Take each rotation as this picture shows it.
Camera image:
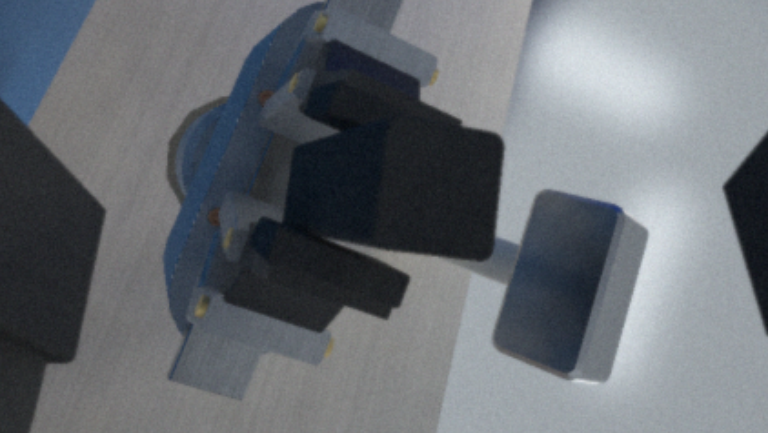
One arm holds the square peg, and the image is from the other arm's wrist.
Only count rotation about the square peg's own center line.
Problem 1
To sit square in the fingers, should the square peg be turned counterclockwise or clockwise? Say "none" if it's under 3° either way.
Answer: clockwise

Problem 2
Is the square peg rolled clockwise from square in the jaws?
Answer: no
